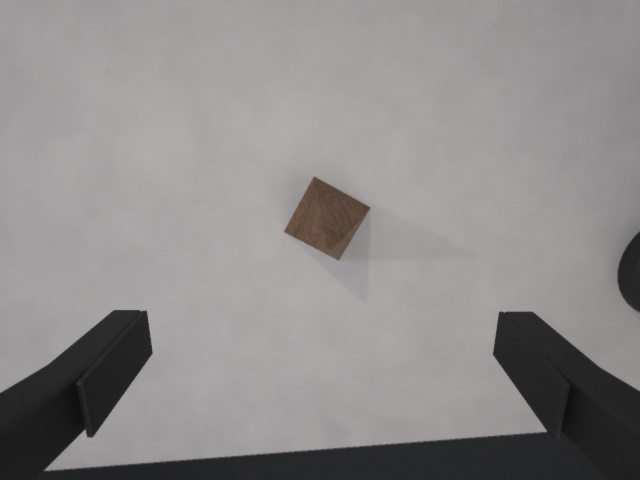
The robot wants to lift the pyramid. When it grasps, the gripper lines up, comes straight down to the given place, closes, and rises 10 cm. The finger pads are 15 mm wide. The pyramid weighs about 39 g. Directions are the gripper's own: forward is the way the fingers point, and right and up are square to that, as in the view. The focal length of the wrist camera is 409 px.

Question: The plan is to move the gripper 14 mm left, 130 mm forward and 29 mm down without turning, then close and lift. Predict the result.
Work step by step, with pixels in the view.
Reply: Open fingertips: [215, 268] and [384, 269]
Their height above the table: 59 mm
Way in: clear.
Between the pads: nothing. They close 1 mm to the side of it.
Answer: The fingers miss it, and close on air.

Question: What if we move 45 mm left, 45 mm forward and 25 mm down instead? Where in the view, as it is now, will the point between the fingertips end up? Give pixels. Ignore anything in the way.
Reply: [219, 331]

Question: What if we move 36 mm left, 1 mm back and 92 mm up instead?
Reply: [175, 2]

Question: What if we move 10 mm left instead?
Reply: [289, 332]
